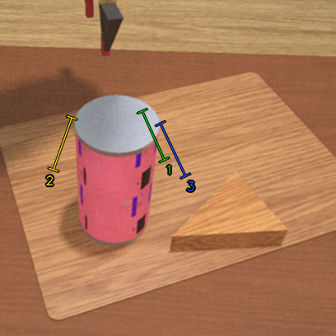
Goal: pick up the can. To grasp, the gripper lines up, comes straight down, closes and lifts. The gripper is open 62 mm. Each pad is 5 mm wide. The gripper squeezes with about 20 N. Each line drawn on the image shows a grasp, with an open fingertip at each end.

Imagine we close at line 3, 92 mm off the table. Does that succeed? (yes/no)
no
